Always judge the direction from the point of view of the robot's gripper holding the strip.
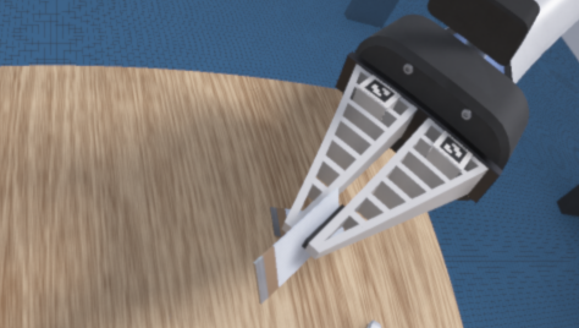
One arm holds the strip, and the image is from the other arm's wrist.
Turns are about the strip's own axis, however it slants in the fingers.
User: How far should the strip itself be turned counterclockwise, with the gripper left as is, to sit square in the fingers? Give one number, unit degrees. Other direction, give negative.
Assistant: 26
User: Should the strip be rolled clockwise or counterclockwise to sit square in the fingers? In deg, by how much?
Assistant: 26 degrees counterclockwise
